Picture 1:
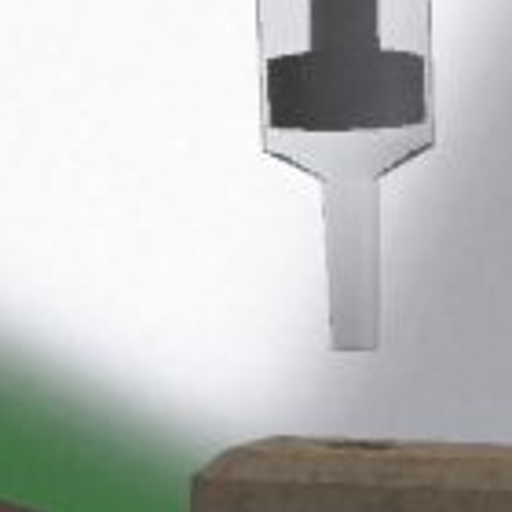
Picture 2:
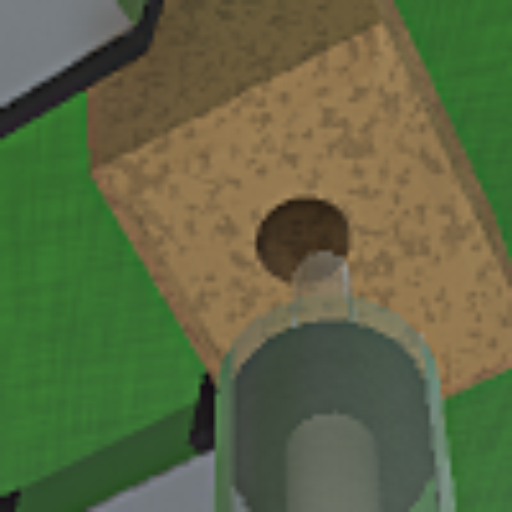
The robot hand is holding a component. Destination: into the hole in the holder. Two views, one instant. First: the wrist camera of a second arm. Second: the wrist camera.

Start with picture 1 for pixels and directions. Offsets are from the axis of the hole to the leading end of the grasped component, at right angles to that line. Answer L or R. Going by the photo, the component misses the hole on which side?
L
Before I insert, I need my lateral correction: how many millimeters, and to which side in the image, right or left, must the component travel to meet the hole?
0.8 mm, right
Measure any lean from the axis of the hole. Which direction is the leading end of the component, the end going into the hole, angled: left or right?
right
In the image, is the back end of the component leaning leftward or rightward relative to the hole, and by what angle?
Leftward, 4°
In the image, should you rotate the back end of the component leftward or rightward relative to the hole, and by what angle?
Rightward, 4°
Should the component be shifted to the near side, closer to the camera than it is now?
Yes
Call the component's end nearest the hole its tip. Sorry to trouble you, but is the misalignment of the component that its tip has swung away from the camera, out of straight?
Yes
